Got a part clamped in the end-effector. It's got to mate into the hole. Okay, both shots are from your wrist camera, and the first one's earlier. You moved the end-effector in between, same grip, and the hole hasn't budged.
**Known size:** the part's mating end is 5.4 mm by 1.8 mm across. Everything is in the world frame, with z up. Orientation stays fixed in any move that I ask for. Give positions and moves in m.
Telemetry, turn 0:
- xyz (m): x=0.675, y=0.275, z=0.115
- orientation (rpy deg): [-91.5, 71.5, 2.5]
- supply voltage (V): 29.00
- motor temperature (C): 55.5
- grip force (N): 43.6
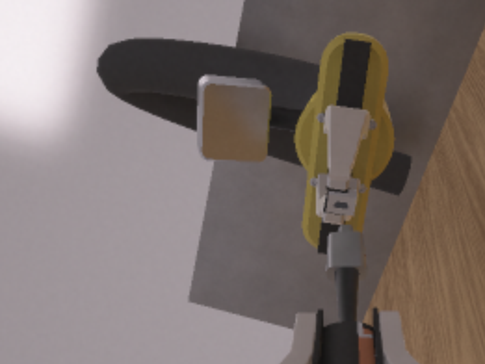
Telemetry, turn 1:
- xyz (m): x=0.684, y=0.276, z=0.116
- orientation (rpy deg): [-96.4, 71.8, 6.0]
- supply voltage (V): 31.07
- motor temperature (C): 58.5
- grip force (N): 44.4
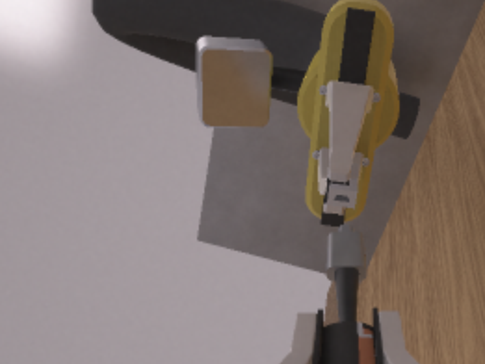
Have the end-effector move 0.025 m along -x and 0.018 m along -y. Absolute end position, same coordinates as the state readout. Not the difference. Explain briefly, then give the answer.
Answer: Now at x=0.684, y=0.276, z=0.116
Move by x=-0.025, y=-0.018, z=0.000
x: 0.684 - 0.025 = 0.659
y: 0.276 - 0.018 = 0.258
z: 0.116 + 0.000 = 0.116
So: x=0.659, y=0.258, z=0.116
